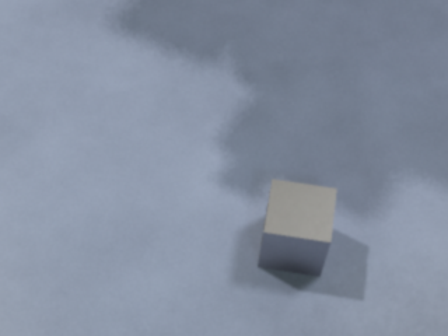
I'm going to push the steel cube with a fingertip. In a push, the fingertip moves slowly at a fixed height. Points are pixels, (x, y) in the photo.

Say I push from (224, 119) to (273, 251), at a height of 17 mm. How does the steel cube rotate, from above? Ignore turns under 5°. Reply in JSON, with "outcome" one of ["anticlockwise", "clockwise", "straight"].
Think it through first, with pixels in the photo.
In the photo, it goes mostly down.
The center of mass is at (296, 228). Projected to the push's height, it's at (298, 219).
The push's line passes left of the center of mass.
Pushing down, left of the center of mass, turns it counterclockwise.
Answer: {"outcome": "anticlockwise"}
